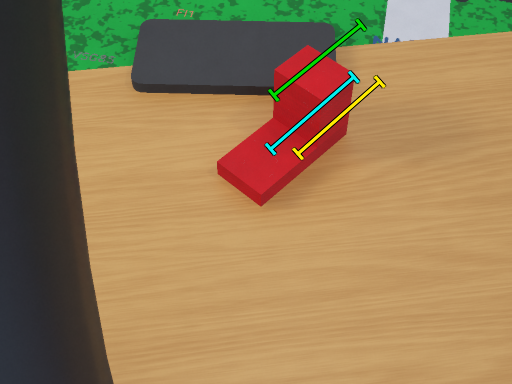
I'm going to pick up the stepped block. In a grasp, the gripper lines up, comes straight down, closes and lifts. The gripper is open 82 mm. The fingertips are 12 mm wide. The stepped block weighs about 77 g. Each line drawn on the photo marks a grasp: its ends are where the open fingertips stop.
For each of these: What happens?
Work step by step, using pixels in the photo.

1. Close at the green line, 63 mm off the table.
Open fingertips: [273, 95] and [361, 24]
Way in: clear.
Between the pads: nothing. They close 10 mm short of it.
Answer: The fingers miss it, and close on air.
